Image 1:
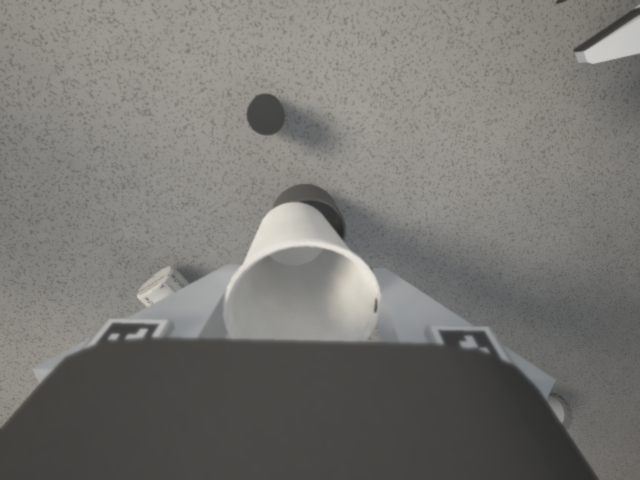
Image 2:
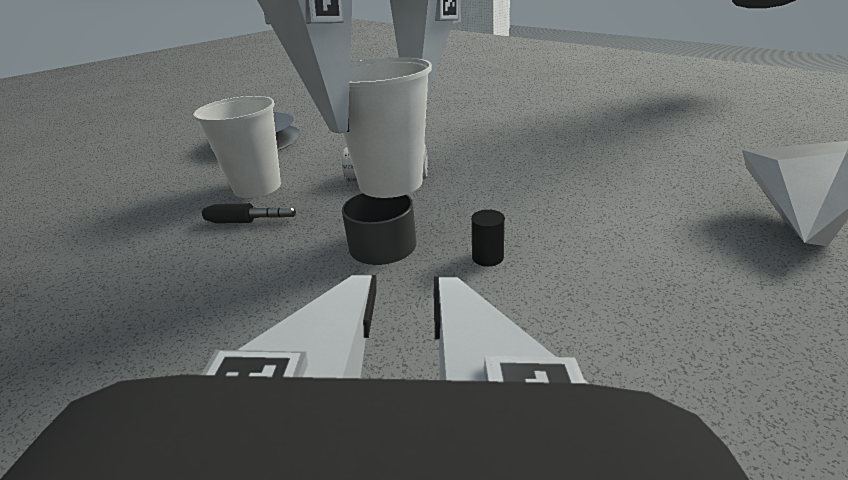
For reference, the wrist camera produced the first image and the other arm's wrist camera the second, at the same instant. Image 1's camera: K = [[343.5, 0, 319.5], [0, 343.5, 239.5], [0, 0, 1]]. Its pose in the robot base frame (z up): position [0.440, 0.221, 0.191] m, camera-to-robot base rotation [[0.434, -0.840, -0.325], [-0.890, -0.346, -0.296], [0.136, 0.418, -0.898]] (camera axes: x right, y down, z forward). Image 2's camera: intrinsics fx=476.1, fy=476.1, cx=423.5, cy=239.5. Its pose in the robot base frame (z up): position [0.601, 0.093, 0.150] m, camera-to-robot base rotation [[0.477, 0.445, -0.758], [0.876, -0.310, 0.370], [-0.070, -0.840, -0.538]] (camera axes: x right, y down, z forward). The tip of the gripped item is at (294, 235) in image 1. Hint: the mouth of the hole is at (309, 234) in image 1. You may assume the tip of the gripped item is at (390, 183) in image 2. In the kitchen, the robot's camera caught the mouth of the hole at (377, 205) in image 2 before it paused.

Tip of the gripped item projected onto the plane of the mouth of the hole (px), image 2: (392, 200)
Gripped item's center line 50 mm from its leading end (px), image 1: (301, 294)

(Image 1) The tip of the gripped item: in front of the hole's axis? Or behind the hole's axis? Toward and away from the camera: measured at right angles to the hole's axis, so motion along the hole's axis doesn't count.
In front

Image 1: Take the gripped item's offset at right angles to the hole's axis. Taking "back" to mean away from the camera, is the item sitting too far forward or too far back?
too far forward
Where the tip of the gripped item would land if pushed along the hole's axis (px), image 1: (292, 227)
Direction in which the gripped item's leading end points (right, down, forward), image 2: [0.07, 0.85, 0.52]
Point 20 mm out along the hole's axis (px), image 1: (314, 251)
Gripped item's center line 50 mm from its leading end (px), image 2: (379, 91)
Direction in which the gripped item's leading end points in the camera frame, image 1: [-0.12, -0.43, 0.89]
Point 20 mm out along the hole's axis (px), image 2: (372, 171)
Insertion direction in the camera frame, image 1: [-0.14, -0.42, 0.90]
